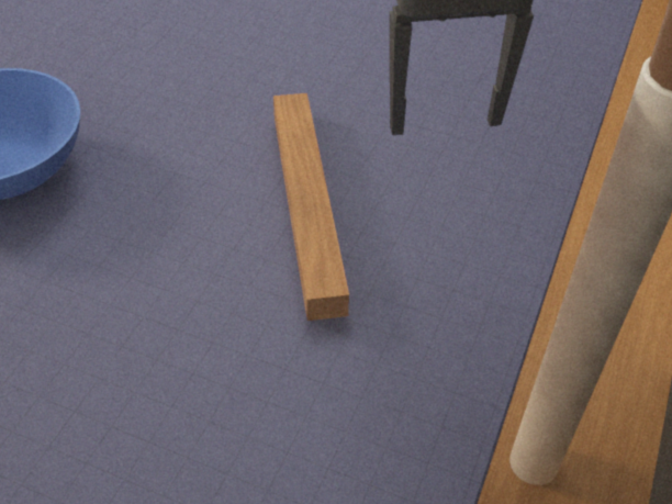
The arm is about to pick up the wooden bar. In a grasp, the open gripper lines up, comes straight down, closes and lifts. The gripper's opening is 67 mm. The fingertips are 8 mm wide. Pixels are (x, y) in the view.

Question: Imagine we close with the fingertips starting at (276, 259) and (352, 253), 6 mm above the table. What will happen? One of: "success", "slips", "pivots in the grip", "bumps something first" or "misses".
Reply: success
